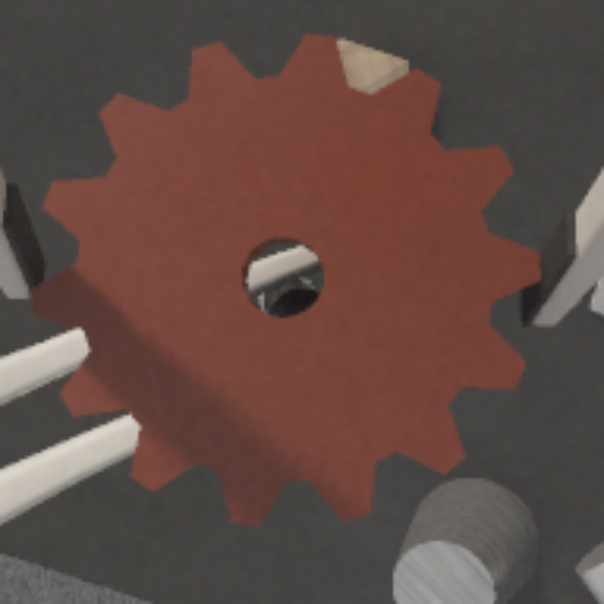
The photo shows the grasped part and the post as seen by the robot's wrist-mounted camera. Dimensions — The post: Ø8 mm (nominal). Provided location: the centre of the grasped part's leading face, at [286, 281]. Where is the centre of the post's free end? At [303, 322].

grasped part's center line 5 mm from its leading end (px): [283, 278]
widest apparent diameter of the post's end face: 37 px
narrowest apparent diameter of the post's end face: 36 px
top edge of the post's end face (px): [303, 304]
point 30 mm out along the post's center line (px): [317, 343]

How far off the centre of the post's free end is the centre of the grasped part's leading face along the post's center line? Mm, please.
Can't tell exactly from nearly end-on: about 0 to 11 mm. A side view would help.
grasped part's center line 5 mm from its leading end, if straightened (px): [287, 282]
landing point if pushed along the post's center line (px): [285, 279]

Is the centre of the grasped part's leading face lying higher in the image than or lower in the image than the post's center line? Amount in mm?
higher, 5.0 mm

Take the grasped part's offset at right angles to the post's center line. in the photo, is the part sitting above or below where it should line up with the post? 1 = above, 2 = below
1

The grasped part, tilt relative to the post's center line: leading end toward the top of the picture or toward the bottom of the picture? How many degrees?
down, 5°

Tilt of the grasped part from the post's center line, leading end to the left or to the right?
right

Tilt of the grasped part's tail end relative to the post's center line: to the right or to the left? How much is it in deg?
left, 5°
